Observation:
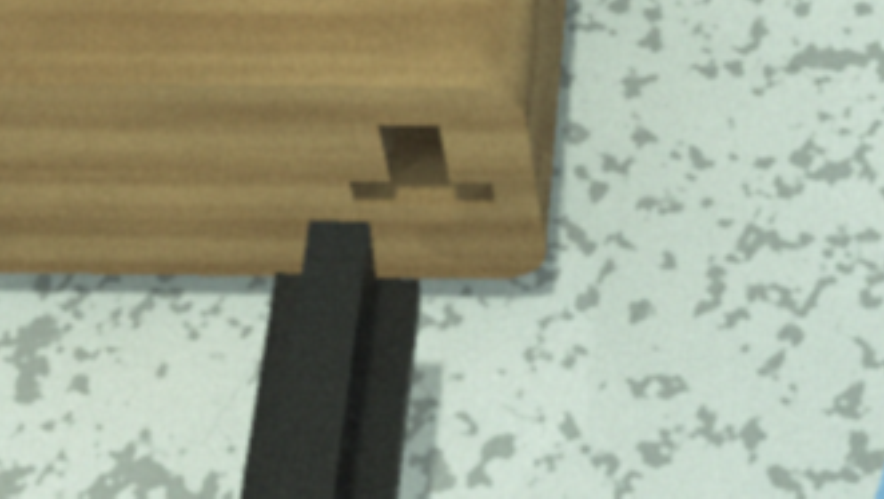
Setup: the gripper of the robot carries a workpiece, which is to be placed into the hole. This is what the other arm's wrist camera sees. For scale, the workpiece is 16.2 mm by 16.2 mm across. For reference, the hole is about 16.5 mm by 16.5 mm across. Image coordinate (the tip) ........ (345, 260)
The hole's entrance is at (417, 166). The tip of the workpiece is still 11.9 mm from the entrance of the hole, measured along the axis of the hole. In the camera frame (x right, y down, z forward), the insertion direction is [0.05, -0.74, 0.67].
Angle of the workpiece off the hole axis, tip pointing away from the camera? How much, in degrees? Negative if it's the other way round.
0
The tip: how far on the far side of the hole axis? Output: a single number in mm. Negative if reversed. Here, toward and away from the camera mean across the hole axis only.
2.1
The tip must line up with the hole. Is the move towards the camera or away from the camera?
Towards
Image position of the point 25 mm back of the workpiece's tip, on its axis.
(316, 466)
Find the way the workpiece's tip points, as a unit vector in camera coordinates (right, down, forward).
[0.05, -0.74, 0.67]
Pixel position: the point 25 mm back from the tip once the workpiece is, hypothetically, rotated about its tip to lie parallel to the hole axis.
(316, 466)
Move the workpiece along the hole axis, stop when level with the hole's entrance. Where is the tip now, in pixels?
(357, 169)
